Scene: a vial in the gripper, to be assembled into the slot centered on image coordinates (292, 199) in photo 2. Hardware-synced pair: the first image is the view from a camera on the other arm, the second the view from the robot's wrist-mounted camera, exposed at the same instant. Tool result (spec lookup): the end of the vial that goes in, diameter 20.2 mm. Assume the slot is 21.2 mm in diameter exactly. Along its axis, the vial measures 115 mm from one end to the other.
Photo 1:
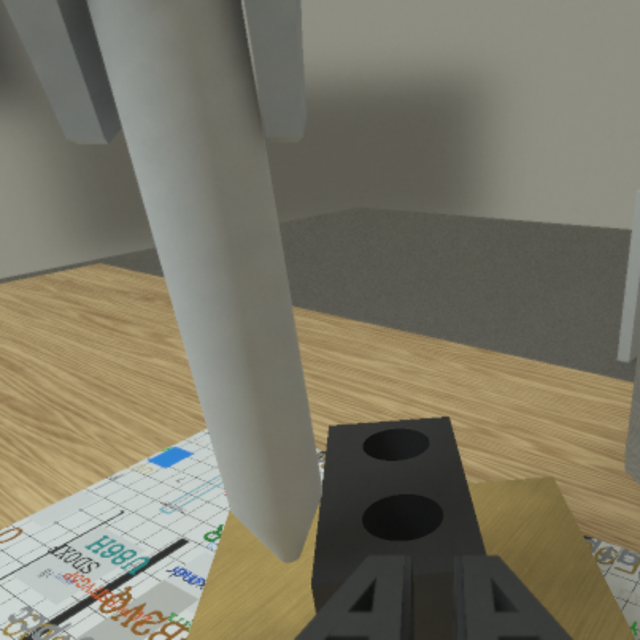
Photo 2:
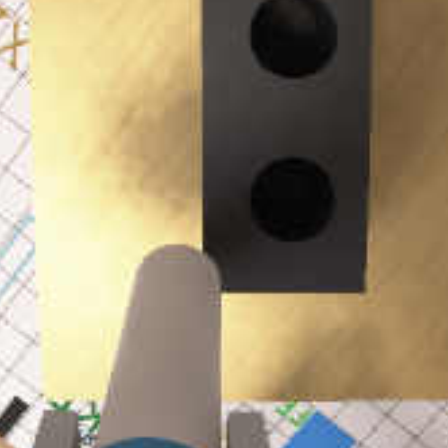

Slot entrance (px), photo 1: (402, 516)
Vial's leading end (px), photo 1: (289, 555)
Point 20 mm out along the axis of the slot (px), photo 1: (397, 449)
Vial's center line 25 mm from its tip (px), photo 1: (270, 470)
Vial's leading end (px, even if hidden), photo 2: (181, 259)
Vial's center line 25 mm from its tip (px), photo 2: (176, 296)
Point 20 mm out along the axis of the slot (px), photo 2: (298, 215)
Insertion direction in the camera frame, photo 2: [0.03, -0.25, 0.97]
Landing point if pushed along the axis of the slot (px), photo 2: (181, 258)
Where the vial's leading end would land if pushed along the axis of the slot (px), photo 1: (291, 561)
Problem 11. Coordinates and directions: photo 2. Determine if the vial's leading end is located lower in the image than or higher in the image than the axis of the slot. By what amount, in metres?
0.015 m lower
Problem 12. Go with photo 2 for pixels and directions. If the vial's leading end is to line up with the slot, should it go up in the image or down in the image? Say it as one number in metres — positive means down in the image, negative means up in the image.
-0.015
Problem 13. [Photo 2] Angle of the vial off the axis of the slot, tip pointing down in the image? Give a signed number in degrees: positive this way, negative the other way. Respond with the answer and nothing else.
-5
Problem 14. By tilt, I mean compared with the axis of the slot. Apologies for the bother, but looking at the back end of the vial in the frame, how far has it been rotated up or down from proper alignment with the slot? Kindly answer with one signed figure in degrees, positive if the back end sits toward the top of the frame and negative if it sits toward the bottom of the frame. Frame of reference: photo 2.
-5°
